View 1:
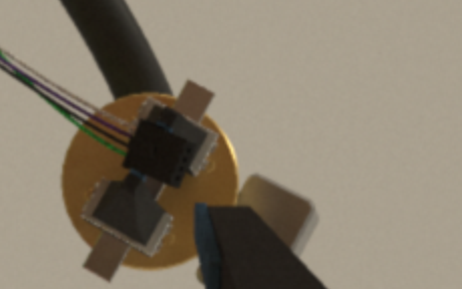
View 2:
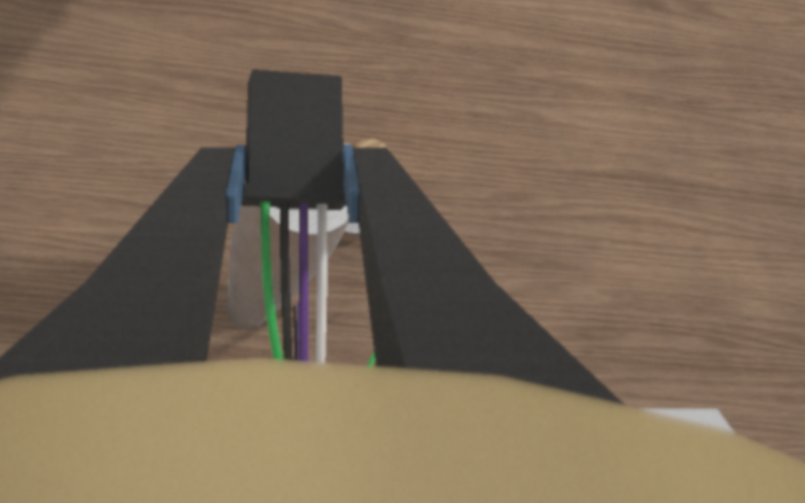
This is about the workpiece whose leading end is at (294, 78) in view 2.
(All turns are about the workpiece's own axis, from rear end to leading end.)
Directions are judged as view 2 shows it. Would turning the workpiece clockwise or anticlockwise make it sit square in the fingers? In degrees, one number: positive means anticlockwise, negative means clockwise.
10.9
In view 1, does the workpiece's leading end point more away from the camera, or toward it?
toward
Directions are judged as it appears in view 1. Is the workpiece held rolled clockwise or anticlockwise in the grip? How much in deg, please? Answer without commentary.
anticlockwise, 10.9 deg
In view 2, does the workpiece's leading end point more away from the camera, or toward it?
away
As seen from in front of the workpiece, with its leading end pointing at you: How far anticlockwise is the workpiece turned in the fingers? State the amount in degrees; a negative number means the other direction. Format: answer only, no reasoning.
10.9
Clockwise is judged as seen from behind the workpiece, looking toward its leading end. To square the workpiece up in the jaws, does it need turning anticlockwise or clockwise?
anticlockwise
